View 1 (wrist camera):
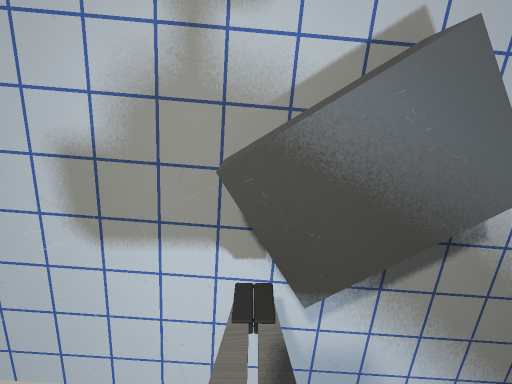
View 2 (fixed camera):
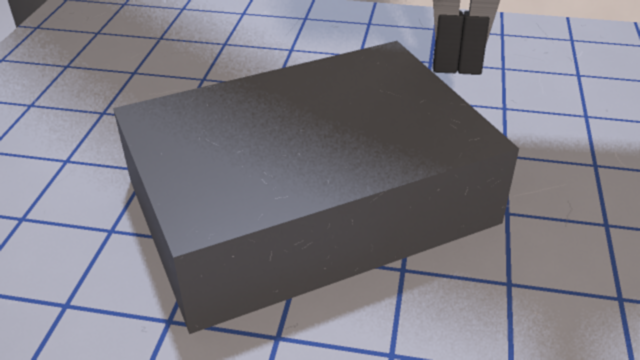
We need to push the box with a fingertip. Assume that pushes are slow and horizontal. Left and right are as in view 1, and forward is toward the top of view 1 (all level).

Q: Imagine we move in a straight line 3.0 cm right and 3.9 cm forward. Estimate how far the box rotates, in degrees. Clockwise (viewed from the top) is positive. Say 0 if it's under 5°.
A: 0

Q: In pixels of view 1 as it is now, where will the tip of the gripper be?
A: (319, 215)

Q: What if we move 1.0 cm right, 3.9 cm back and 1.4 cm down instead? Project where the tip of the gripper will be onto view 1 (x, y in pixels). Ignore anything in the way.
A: (270, 331)
